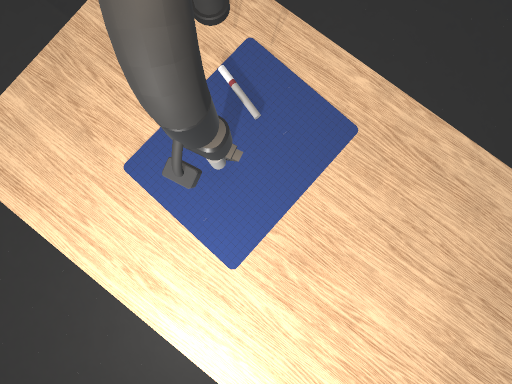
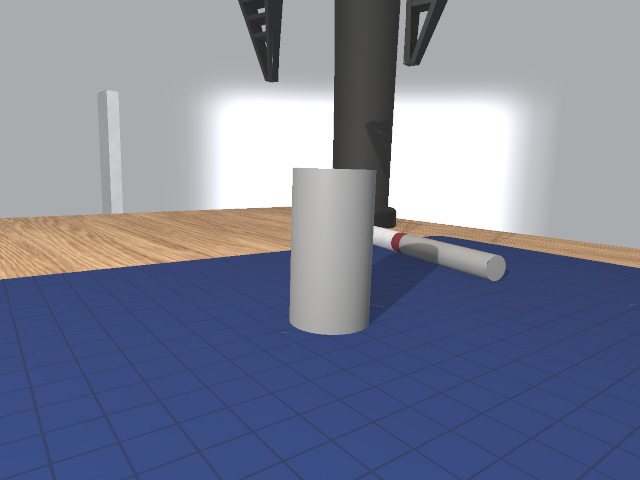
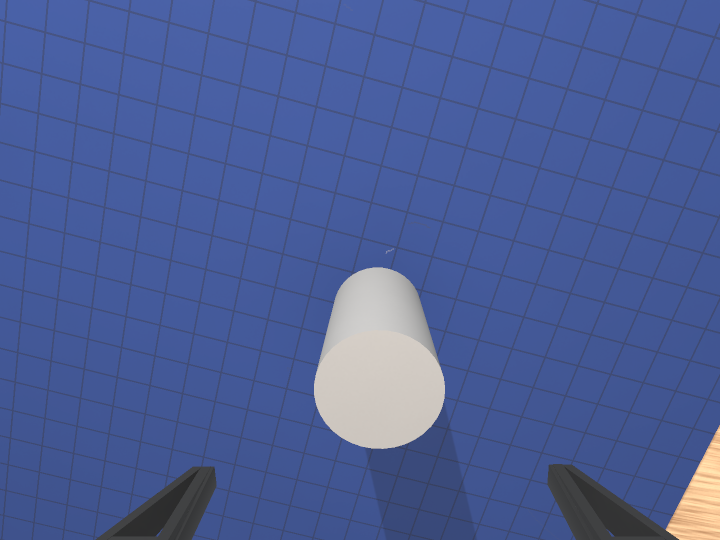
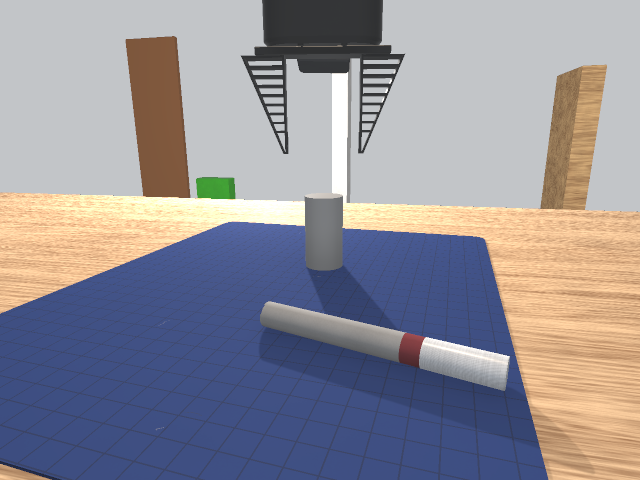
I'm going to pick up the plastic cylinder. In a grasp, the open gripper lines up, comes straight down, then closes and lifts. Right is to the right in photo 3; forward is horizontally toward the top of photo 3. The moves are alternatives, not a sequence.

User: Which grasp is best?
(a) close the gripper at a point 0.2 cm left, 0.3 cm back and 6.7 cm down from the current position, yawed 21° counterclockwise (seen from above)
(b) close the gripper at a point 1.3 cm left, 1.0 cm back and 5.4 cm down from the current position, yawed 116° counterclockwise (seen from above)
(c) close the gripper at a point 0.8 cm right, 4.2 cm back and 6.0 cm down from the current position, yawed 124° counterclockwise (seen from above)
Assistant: (a)

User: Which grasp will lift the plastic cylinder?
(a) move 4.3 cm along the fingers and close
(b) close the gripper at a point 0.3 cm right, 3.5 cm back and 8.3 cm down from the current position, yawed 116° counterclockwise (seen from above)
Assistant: (a)

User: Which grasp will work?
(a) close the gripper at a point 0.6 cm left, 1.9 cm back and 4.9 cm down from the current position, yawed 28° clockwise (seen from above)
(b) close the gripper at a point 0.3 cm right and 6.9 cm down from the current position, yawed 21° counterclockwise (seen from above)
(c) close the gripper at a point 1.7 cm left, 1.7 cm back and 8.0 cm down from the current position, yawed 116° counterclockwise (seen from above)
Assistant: (b)

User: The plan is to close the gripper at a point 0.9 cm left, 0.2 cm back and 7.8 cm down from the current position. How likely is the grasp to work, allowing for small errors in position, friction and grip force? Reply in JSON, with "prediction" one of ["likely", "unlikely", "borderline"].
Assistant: {"prediction": "likely"}

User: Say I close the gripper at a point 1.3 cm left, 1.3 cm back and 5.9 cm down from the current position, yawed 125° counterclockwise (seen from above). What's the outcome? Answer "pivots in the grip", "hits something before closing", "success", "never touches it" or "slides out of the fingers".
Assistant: slides out of the fingers

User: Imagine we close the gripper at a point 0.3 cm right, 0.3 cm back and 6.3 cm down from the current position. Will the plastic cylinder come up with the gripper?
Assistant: Yes.

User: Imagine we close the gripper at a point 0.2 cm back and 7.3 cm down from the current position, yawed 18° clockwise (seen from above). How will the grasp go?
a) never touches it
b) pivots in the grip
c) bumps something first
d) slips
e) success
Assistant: e

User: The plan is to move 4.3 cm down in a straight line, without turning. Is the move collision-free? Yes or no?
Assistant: Yes
